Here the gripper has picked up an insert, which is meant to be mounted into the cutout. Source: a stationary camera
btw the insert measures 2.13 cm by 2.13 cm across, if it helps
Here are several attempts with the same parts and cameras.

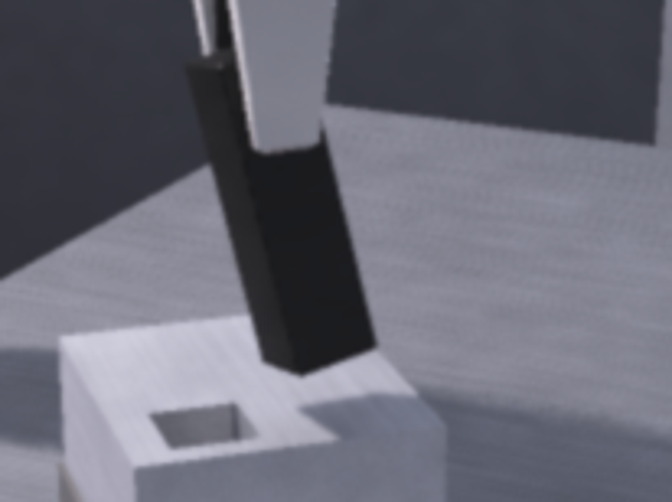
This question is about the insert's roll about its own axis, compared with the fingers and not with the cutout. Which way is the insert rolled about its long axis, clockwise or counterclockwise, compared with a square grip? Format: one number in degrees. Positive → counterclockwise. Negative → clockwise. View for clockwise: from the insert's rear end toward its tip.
11
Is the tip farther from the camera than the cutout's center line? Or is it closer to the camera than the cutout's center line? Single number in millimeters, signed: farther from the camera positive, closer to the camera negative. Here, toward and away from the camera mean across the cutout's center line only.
7.5
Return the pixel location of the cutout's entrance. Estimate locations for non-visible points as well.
(204, 425)
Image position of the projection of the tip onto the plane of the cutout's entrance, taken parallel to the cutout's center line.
(320, 411)
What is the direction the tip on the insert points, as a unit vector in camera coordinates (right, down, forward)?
[0.24, 0.92, 0.30]

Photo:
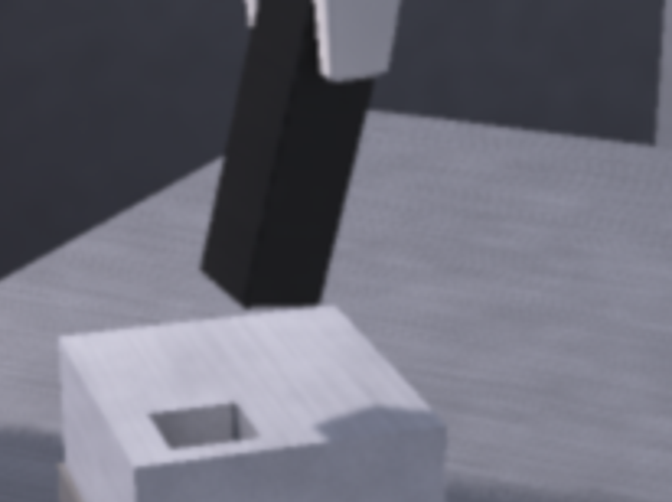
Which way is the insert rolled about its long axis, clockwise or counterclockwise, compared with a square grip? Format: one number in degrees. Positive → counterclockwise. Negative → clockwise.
2
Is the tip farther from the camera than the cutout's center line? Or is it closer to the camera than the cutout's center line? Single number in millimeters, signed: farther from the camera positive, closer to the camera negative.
3.8
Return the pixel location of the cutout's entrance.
(204, 425)
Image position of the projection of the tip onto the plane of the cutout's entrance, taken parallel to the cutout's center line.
(260, 417)
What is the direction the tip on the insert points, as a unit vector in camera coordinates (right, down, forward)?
[-0.22, 0.89, 0.41]

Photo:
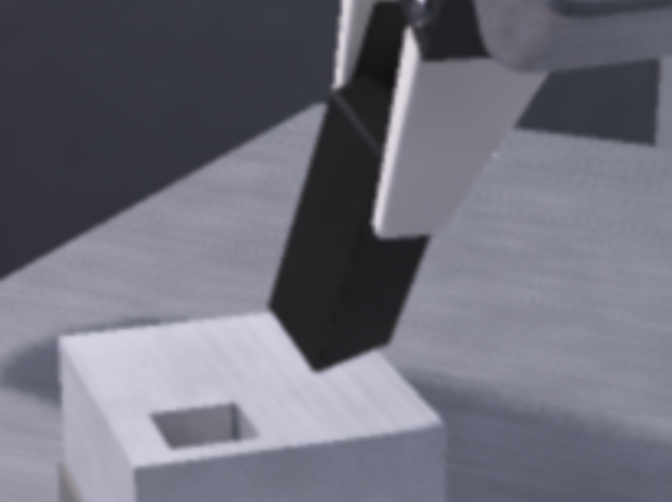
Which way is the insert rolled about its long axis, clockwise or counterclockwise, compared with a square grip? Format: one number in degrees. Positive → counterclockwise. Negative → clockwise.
18
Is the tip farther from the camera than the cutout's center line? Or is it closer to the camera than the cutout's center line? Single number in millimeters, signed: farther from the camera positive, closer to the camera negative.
-2.8
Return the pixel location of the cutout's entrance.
(204, 425)
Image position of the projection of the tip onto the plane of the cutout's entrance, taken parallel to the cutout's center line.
(328, 429)
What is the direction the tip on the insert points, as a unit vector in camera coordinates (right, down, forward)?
[-0.19, 0.55, 0.81]

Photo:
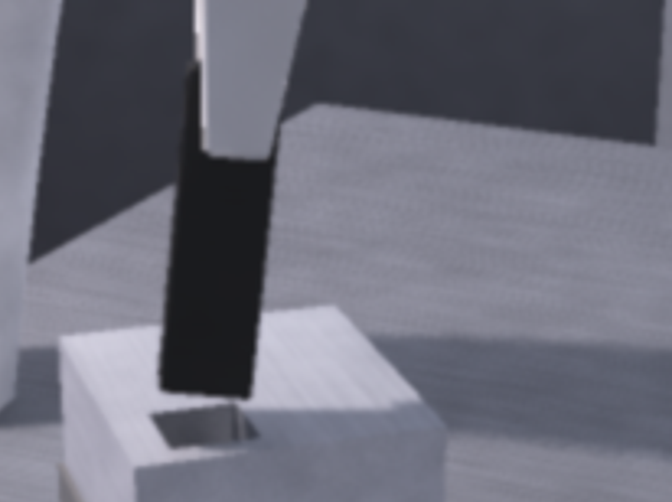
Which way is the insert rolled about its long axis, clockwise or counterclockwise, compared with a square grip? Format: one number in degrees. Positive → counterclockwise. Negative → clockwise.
0
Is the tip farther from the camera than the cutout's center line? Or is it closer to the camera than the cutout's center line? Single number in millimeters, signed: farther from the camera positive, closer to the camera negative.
0.0
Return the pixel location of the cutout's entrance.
(204, 425)
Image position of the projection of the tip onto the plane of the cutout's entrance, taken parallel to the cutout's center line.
(204, 425)
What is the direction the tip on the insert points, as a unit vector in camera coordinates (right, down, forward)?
[-0.11, 0.97, 0.21]

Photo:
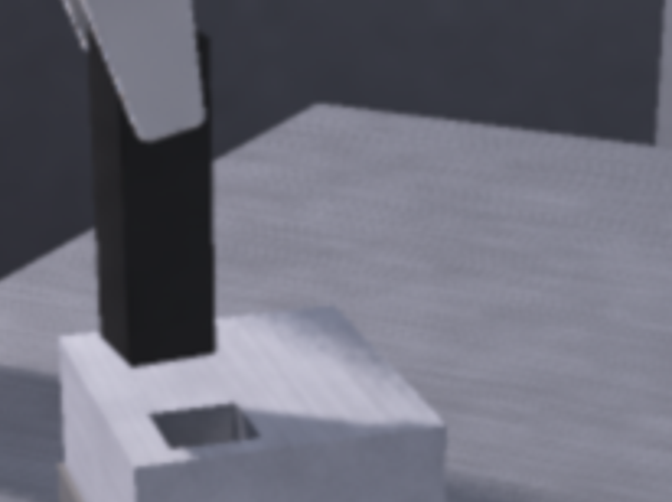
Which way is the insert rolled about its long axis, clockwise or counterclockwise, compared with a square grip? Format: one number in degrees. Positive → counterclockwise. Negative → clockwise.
7
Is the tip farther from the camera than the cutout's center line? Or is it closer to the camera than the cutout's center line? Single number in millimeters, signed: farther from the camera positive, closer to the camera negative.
1.5
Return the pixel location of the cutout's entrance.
(204, 425)
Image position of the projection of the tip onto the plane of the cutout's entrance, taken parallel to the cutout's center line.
(160, 424)
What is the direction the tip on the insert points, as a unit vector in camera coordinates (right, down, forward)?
[0.00, 0.92, 0.40]
